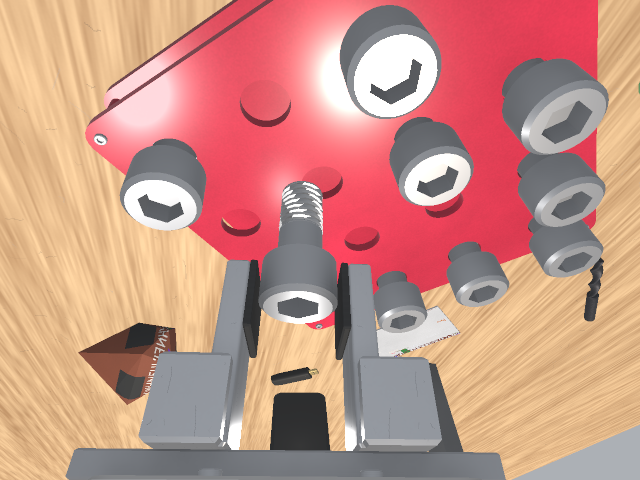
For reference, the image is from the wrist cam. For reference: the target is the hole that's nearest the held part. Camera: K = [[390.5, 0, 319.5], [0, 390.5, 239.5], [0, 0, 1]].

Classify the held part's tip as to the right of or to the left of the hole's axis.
Left

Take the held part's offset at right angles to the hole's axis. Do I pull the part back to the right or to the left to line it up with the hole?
right
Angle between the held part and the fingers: 0 degrees
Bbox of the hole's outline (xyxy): [301, 166, 342, 199]
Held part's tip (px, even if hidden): (302, 194)

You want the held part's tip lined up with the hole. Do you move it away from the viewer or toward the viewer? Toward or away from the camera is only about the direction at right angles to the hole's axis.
Away
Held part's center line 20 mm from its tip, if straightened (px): (306, 231)
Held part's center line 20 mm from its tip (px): (300, 235)

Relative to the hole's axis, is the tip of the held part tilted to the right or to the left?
Right

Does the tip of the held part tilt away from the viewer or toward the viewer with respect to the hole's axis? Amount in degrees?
5 degrees toward

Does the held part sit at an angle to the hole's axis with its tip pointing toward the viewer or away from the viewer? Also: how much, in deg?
5 degrees toward
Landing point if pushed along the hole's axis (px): (301, 182)
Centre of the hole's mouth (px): (322, 183)
